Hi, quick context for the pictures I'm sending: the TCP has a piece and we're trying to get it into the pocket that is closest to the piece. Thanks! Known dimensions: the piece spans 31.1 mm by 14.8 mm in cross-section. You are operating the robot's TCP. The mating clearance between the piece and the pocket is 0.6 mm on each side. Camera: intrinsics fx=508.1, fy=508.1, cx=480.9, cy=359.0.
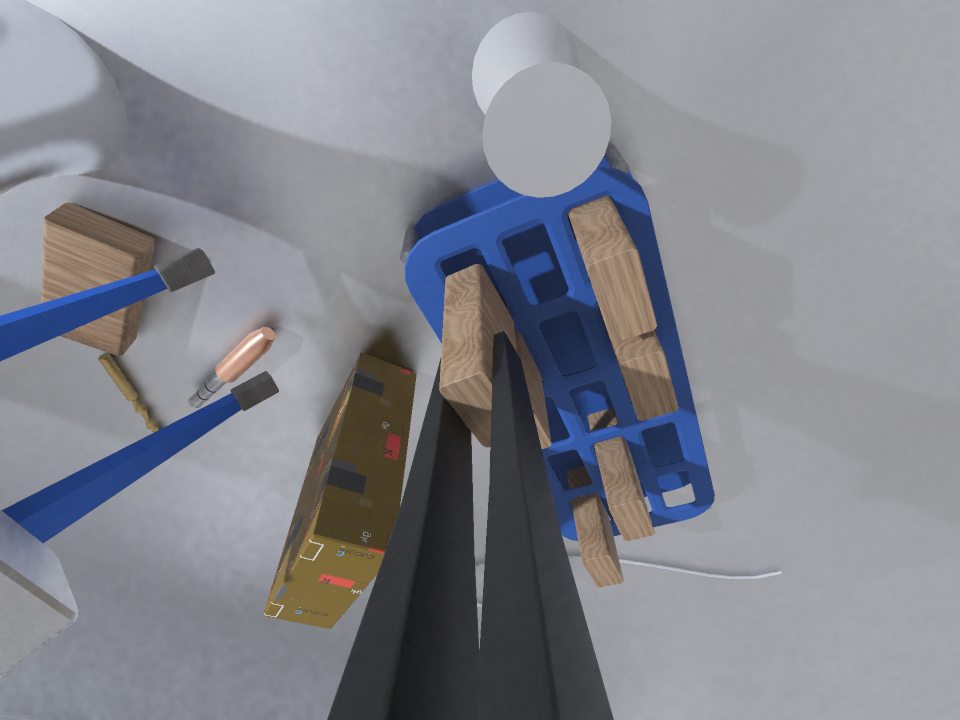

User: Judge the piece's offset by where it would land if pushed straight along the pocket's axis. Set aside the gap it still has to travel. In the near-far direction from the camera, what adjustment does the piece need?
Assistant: Move it nearer the camera.

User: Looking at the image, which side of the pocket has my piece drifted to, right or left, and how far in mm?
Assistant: Right, 2 mm

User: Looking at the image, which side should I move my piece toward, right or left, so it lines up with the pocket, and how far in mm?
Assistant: Left, 2 mm

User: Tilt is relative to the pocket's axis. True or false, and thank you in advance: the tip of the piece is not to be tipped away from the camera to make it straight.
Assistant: False

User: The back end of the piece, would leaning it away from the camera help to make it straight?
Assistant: No

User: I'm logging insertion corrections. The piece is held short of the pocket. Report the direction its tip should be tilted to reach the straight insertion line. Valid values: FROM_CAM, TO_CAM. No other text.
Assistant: FROM_CAM

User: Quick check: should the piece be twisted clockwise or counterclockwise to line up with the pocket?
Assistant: clockwise

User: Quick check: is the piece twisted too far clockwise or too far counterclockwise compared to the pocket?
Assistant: counterclockwise

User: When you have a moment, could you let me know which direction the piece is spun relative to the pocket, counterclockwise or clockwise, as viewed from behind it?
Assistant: Counterclockwise
